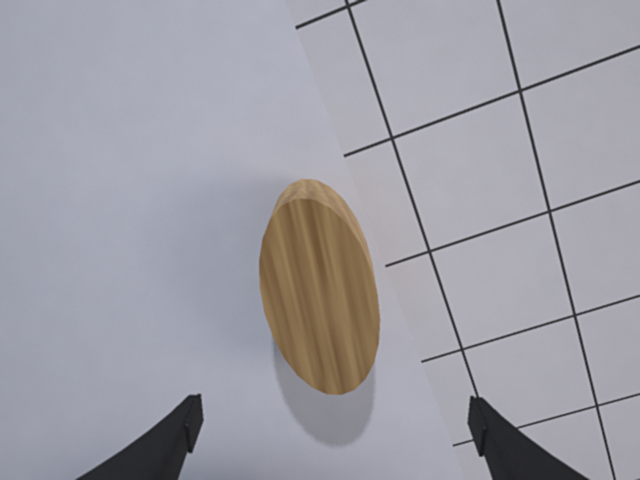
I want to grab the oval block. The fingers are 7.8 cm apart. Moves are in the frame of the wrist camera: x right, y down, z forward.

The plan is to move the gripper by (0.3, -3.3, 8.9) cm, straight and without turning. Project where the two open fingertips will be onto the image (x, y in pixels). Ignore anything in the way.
(250, 276) and (419, 276)

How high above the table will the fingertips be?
-0.9 cm

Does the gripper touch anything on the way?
Yes.
